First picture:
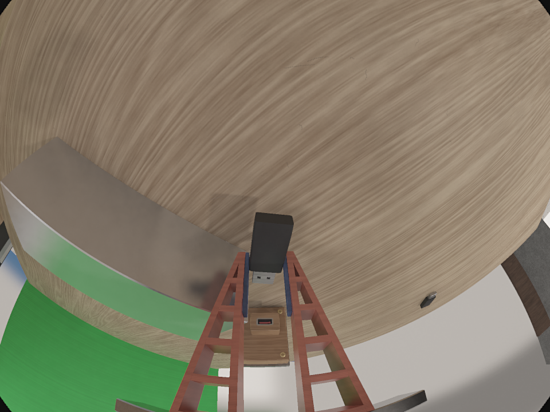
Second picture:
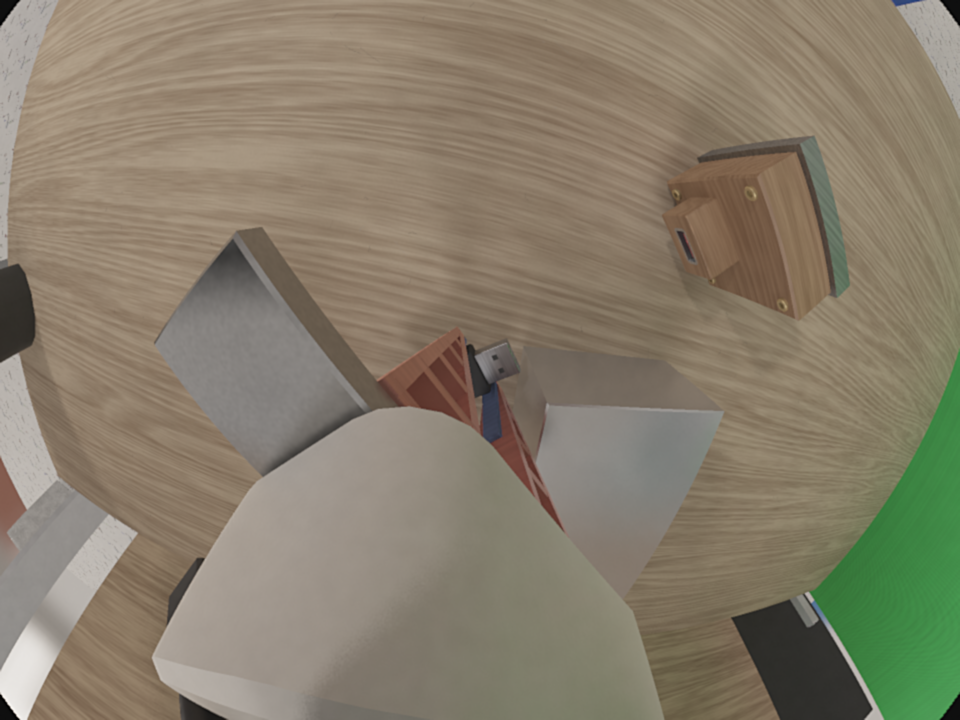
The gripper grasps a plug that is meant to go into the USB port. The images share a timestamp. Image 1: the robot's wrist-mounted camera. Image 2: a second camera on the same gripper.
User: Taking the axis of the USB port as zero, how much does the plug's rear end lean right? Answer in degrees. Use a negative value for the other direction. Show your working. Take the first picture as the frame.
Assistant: Leading end at [262, 280]
30 mm back along its center line: [269, 242]
If it were straight, that would be at [260, 247]
The difference has a component of 9.3 px right
At about 2.12 px/mm, that's 9.3 / 2.12 = 4.4 mm
Its rear end leans asin(4.4 / 30) = 8° that way, so its leading end points left
Answer: 8
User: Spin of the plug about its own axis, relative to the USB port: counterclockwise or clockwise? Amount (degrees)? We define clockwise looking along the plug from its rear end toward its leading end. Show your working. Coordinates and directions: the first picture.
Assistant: Across its leading end, its midline runs from [252, 280] to [272, 281]
Matched to the USB port, that would run from [252, 280] to [272, 281]
So it's rolled about 0°
Answer: 0°
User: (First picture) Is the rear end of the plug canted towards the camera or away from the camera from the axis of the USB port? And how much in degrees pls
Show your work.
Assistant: If it were straight, the plug would be seen about 31° from end-on
It's seen about 38° from end-on
Its rear end leans 38 - 31 = 7° away from the camera, so its leading end points towards the camera
Answer: away, 7°
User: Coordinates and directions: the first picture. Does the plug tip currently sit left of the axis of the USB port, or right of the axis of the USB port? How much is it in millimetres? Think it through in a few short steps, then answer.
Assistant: Leading end at [262, 280], USB port at [264, 321]
Gap along the axis ≈ 73.6 mm
Pushed straight in, it lands at [264, 322]
Its miss has a component of 0.0 px right
Scale that way ≈ 1.16 px/mm
Offset = 0.0 / 1.16 = 0.0 mm
Answer: 0.0 mm
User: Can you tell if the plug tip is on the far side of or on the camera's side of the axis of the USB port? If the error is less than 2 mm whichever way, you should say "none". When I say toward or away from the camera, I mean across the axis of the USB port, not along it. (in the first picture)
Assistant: none
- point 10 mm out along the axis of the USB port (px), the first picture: [264, 317]
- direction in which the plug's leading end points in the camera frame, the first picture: [-0.16, 0.84, 0.51]
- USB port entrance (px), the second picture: [686, 246]
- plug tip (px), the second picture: [513, 355]
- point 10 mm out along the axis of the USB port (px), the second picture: [665, 259]
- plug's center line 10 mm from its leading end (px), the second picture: [486, 365]
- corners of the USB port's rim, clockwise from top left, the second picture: [676, 230], [683, 231], [696, 262], [688, 260]
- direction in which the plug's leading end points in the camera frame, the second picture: [0.90, -0.36, -0.24]
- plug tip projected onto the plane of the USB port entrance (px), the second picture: [687, 246]
